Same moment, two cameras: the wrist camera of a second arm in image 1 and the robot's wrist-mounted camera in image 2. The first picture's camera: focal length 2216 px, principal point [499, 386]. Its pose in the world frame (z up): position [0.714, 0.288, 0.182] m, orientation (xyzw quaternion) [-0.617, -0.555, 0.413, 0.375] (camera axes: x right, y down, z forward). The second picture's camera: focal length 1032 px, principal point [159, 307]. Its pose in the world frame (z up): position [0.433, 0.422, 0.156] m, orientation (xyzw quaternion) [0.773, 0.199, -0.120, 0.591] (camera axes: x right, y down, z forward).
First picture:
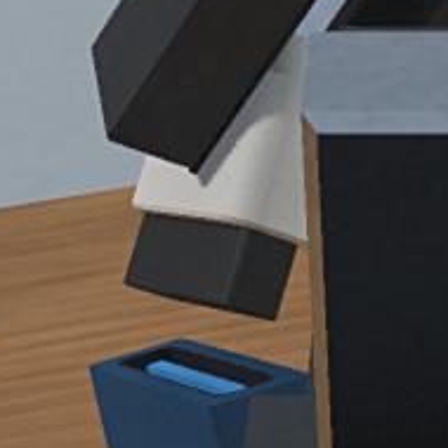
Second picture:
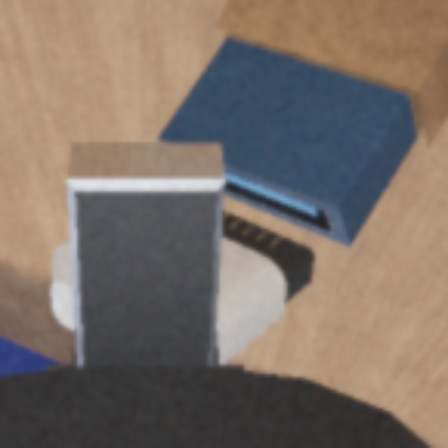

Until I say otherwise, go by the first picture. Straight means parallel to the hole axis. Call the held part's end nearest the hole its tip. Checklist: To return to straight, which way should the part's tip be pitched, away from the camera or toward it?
The tip should be pitched 14° away from the camera.
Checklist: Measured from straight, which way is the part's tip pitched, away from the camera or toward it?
The tip is pitched 14° toward the camera.
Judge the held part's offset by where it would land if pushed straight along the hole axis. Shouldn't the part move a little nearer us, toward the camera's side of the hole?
No
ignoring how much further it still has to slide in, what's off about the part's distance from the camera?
it's too close
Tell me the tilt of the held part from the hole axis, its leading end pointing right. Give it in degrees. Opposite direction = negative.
-29
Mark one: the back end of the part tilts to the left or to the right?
right
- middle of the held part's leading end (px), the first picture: [196, 302]
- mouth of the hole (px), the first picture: [194, 369]
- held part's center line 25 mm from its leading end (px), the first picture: [252, 114]
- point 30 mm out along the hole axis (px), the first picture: [144, 141]
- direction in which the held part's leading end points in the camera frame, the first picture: [-0.28, 0.96, -0.04]
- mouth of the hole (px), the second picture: [252, 191]
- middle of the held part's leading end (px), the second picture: [236, 233]
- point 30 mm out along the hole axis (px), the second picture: [163, 327]
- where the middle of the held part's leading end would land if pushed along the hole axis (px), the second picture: [262, 193]
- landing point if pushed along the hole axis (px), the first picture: [210, 370]
